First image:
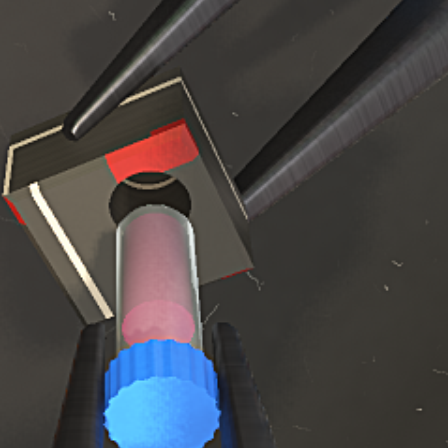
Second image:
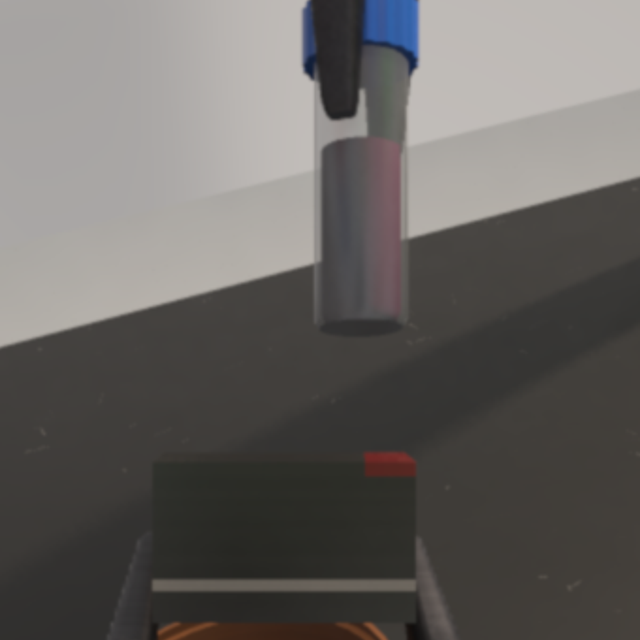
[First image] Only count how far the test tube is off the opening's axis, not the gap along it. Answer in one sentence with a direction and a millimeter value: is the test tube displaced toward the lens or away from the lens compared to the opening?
It is displaced 6 mm toward the lens.

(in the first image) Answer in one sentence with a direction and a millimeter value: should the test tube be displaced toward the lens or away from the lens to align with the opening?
It should be displaced 6 mm away from the lens.

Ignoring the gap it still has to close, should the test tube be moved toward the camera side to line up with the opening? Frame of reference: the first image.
No
